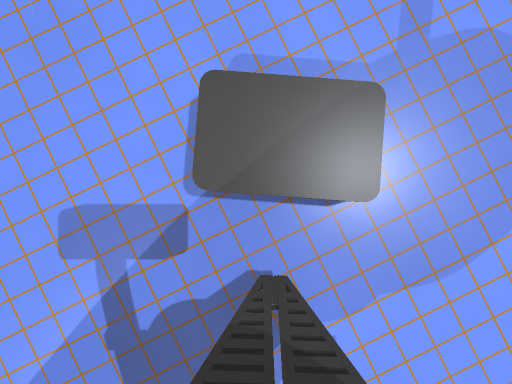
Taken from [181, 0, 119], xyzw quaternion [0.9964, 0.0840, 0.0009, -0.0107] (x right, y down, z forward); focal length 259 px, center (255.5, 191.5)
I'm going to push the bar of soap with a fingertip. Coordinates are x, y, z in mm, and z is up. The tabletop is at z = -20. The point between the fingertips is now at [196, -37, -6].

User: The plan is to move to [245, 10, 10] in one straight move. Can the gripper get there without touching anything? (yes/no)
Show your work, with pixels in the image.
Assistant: Path of the gripper's tip: [273, 277] to [408, 200]
Height above the table: 14 mm to 30 mm
Nothing is in the way.
Answer: yes

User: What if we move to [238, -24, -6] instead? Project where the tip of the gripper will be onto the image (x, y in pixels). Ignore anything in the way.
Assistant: [364, 266]

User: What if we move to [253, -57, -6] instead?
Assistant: [384, 339]
